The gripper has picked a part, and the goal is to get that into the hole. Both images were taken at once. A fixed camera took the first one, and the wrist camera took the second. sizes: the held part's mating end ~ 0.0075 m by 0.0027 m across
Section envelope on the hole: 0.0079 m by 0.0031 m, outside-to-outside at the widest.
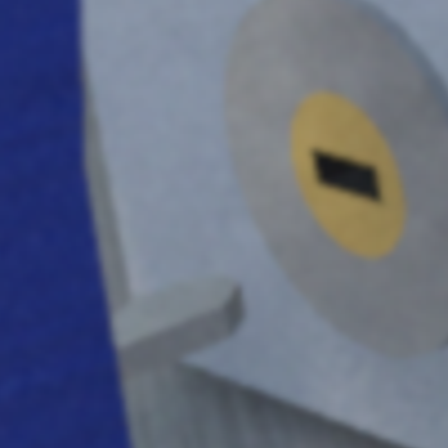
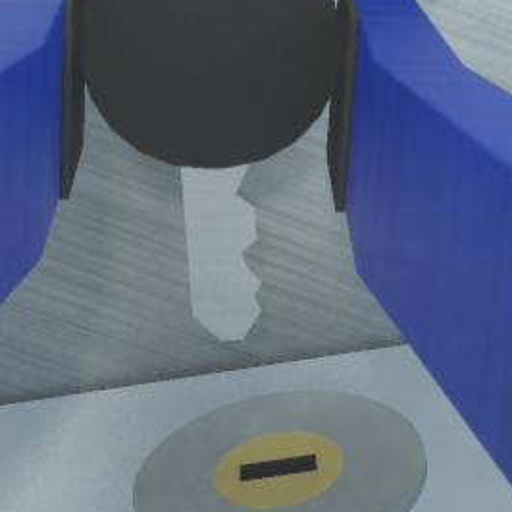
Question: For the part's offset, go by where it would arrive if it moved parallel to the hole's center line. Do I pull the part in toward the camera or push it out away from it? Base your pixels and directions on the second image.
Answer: Pull it in toward the camera, 4.3 mm.

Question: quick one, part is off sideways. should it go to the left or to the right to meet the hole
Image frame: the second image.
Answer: to the right

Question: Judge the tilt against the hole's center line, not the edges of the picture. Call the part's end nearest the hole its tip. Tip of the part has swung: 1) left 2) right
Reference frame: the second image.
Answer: 1

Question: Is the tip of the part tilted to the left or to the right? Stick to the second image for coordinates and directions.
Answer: The tip is tilted to the left.
